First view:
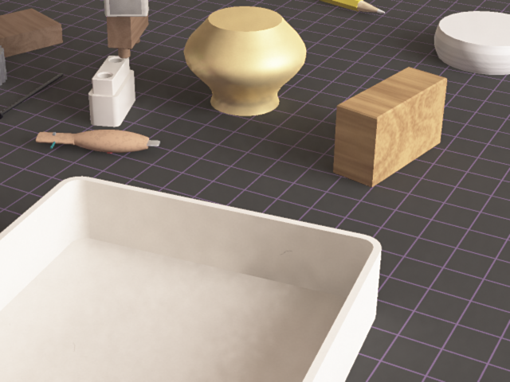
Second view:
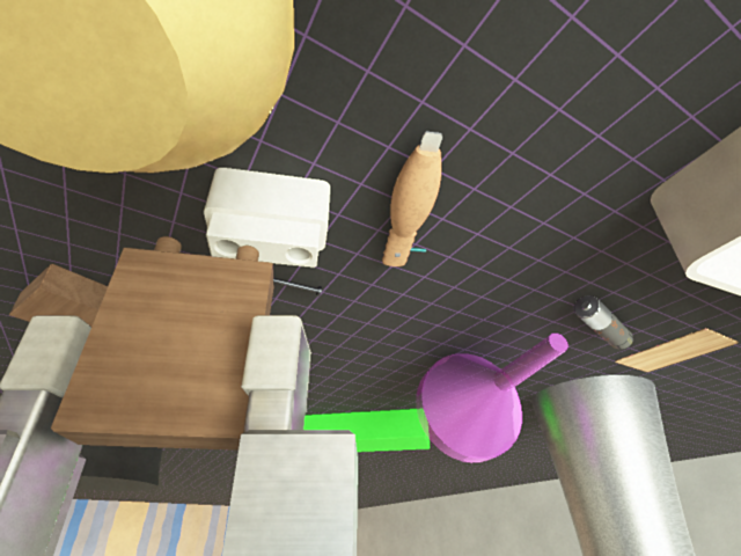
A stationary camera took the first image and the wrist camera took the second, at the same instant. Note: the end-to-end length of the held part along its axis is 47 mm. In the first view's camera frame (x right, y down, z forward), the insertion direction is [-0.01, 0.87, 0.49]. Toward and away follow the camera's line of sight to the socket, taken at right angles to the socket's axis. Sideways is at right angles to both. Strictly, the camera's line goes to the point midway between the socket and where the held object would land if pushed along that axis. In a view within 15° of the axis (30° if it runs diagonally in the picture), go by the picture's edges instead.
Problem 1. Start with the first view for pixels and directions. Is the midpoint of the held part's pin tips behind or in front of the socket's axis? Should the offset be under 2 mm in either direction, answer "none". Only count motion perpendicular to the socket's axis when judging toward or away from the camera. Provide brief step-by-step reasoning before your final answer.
The first view: tip at [129, 49], socket at [110, 67]
The second view: tip at [210, 246], socket at [263, 252]
Let g be the gap along the axis, d the offset away from the first view's camera, and s the offset to the right in the first view
s ≈ 9.3 mm
In the first view it looks 7.9 mm out along the axis: 0.93 g + 0.38 d = 7.9
In the second view it looks -13.1 mm across the axis (right is positive): -0.91 d - 0.41 s = -13.1
Solving: g = 4.3 mm, d = 10.2 mm
So: Behind
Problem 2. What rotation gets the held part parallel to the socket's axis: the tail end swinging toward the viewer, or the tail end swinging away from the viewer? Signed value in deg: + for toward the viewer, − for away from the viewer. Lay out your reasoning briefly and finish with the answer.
If it were straight, the held part would be seen about 69° from end-on
It's seen about 68° from end-on
Its tail end leans 69 - 68 = 1° toward the viewer, so its tip points away from the viewer
So: -1
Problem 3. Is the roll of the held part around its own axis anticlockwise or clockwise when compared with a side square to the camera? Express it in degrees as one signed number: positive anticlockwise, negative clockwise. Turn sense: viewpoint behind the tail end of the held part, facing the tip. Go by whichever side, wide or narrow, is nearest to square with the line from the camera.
-15
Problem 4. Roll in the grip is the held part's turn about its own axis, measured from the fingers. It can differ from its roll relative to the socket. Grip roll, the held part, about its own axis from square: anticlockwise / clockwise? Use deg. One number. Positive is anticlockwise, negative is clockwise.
-10
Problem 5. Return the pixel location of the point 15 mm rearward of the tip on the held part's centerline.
[128, 19]
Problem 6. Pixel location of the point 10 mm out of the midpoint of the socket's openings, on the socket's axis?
[109, 47]
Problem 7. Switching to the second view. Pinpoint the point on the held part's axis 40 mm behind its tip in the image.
[168, 404]
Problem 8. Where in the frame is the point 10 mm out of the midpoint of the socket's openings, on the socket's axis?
[258, 282]
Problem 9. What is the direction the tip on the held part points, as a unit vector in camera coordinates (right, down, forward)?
[0.00, -0.84, 0.54]
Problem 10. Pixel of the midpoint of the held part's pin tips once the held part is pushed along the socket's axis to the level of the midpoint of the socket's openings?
[213, 232]
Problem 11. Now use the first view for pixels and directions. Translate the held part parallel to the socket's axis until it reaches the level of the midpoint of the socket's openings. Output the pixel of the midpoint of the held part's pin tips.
[129, 58]
